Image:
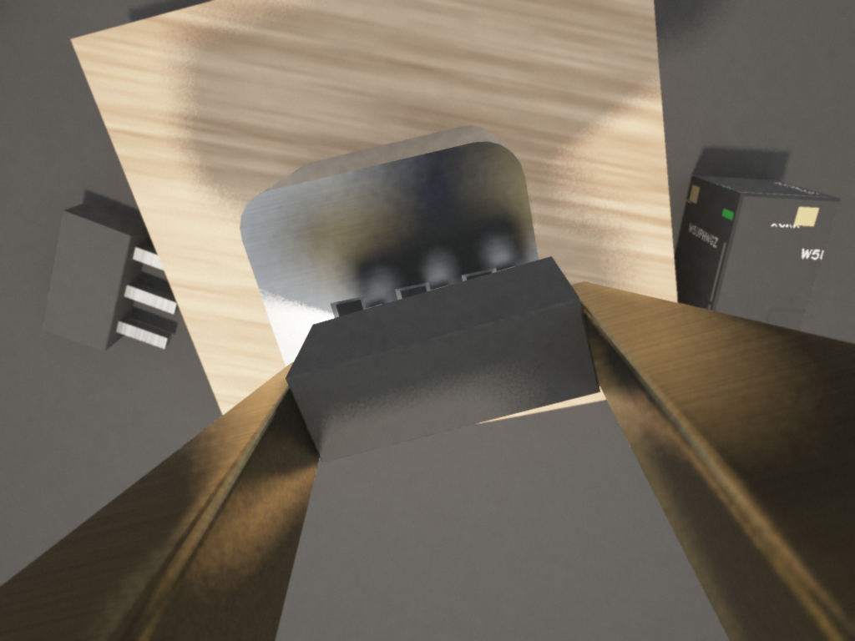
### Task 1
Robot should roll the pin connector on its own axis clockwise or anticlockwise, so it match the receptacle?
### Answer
clockwise
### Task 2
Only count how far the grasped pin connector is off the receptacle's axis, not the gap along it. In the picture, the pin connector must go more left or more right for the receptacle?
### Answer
More left
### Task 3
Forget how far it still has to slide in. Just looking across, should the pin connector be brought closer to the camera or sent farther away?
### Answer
farther away
